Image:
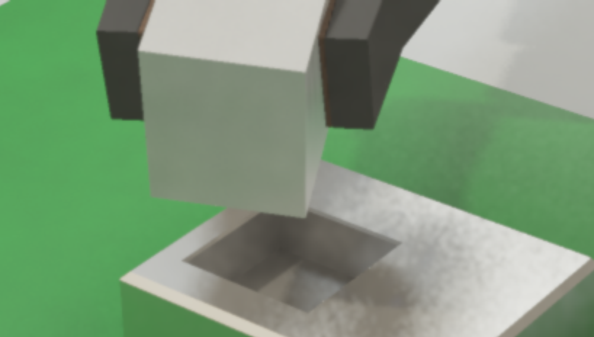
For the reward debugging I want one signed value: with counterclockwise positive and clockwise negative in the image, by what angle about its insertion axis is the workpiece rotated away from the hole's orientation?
26.3°

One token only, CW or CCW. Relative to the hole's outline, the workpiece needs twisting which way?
CW

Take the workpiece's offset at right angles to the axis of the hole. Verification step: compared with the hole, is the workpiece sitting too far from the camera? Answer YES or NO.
YES

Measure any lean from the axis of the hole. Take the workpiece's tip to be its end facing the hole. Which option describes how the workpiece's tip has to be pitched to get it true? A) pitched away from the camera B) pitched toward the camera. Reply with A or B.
B

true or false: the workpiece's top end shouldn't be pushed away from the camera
false

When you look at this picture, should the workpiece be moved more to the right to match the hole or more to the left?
right

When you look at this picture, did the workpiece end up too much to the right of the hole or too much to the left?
left
